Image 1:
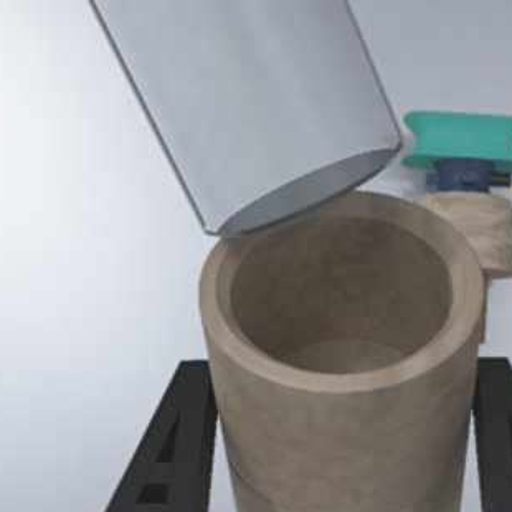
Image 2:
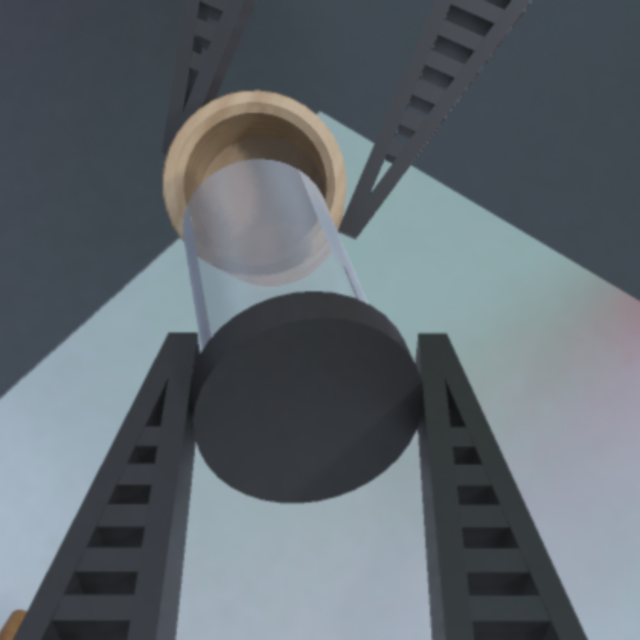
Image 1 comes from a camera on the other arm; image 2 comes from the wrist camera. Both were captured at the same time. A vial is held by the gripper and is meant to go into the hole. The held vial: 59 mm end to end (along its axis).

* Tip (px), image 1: (306, 192)
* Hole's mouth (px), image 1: (341, 280)
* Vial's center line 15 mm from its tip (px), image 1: (254, 77)
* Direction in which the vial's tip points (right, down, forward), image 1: [0.39, 0.84, 0.38]
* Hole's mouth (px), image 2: (254, 183)
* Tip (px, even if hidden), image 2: (255, 225)
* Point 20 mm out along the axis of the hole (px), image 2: (246, 167)
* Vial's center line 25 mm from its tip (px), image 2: (275, 293)
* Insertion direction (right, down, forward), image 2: [-0.01, -0.06, 1.00]
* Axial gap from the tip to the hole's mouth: 7.7 mm
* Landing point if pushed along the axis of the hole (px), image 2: (258, 229)
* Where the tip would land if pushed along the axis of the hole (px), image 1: (309, 238)
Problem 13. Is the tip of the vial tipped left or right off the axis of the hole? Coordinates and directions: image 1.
Right
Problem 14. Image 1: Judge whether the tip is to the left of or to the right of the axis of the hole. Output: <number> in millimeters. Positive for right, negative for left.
-3.8
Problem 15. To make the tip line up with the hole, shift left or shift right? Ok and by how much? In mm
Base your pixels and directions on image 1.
3.8 mm right
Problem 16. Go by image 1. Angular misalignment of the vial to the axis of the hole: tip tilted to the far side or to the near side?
Near side
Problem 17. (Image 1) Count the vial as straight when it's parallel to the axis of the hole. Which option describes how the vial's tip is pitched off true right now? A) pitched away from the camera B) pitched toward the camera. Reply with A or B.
B
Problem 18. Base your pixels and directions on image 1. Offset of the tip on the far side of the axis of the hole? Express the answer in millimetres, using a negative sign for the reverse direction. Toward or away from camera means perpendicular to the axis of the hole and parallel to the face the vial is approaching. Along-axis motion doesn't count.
8.1
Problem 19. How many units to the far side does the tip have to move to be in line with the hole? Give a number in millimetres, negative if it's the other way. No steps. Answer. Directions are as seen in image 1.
-8.1
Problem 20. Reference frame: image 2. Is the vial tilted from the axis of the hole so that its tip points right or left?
Left
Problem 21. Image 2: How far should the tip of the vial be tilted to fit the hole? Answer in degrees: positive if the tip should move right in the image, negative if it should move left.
+11°
